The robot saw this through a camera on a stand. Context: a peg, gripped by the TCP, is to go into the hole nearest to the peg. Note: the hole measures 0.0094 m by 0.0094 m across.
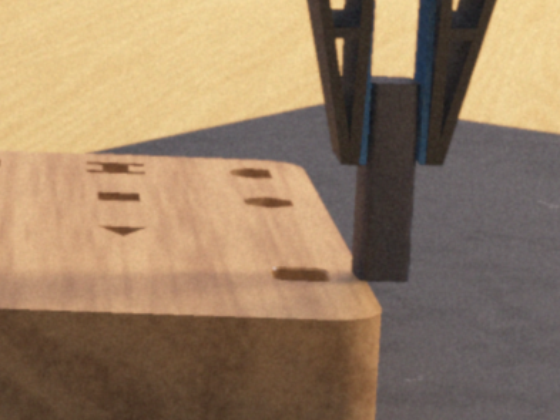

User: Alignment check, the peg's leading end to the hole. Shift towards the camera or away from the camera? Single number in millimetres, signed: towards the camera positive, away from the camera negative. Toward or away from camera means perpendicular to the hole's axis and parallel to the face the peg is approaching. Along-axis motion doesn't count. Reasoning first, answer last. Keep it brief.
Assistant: Tip at [379, 275], hole at [300, 274]
Gap along the axis ≈ 0.1 mm
Pushed straight in, it lands at [379, 276]
Its miss has a component of 2.9 px away from the camera
Scale that way ≈ 1.37 px/mm
Offset = 2.9 / 1.37 = 2.1 mm
So: 2.1
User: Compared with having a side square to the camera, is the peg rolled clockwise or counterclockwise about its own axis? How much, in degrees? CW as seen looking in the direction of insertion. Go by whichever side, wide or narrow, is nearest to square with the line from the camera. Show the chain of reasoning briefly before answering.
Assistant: Across its tip, its midline runs from [354, 275] to [405, 276]
Square to the camera, that would run from [353, 273] to [405, 277]
So it's rolled about 13° counterclockwise
So: 13° counterclockwise
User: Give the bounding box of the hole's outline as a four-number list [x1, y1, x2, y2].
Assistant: [270, 266, 331, 281]
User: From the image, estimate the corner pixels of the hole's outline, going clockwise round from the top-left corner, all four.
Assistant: [270, 266], [324, 268], [331, 281], [275, 279]
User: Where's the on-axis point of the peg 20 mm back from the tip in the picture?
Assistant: [386, 159]
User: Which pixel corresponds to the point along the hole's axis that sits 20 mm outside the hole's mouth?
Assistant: [306, 157]
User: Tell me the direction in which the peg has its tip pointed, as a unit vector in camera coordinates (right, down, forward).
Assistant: [-0.05, 1.00, 0.06]
